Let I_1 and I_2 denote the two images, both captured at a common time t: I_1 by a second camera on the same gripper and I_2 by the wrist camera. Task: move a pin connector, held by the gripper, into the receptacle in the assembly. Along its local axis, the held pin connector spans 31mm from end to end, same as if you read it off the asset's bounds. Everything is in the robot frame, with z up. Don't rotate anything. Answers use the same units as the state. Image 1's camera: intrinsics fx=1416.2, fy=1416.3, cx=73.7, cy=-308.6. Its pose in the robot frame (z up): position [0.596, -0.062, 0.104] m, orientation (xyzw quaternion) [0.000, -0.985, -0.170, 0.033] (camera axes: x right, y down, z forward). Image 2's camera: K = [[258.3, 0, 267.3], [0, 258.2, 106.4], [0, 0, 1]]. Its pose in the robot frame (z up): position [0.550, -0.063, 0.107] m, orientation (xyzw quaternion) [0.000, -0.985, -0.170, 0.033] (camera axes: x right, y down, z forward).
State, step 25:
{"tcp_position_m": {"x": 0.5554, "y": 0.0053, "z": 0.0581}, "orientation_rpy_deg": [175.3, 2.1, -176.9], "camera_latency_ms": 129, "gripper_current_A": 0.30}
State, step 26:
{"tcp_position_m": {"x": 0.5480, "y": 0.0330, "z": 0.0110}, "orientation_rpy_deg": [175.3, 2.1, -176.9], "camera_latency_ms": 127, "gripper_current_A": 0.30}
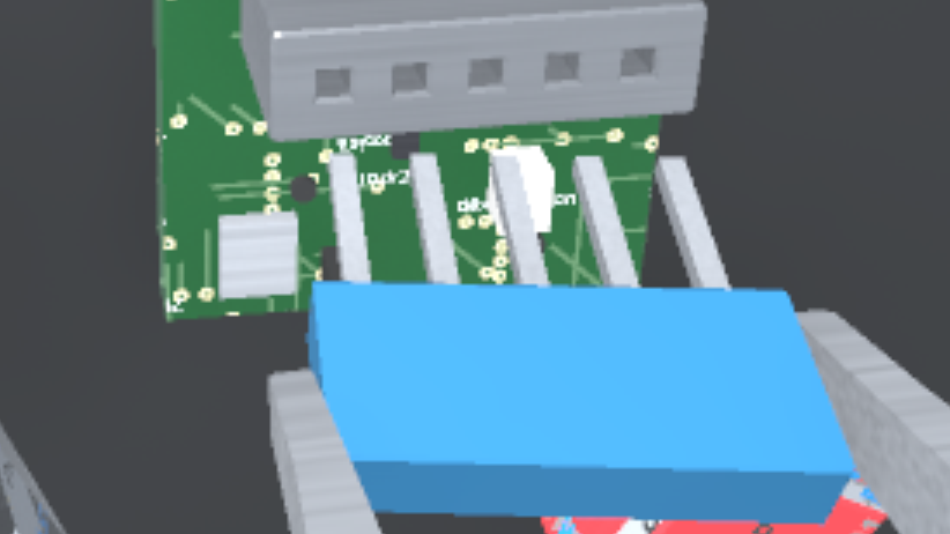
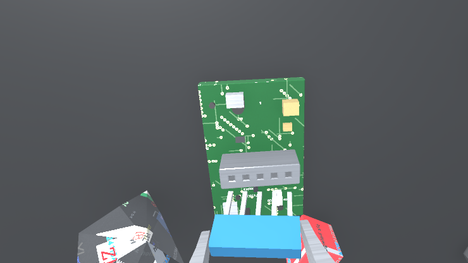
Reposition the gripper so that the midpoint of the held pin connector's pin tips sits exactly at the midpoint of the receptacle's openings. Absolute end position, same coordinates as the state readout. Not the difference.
{"x": 0.5475, "y": 0.0280, "z": 0.0035}

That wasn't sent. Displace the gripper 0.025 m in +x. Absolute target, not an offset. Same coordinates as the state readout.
{"x": 0.5730, "y": 0.0330, "z": 0.0110}

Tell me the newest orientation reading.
[175.3, 2.1, -176.9]
